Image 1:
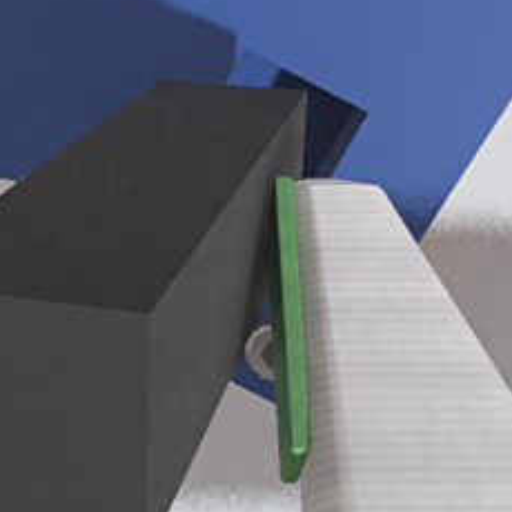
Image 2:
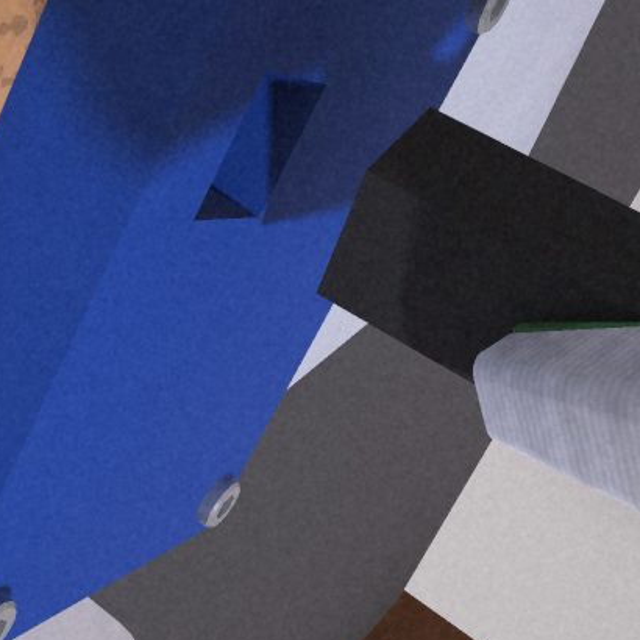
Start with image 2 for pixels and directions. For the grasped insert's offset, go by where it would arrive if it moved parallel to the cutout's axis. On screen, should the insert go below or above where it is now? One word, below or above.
below
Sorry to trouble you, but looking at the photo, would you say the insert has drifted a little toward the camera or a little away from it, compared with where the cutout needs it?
away
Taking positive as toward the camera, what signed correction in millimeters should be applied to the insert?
+3 mm
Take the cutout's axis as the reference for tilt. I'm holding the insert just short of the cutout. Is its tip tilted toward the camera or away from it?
Toward the camera.
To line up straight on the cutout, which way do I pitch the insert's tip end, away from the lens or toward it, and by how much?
Away from the lens, 5.6°
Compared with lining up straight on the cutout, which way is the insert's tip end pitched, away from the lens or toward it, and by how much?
Toward the lens, 5.6°
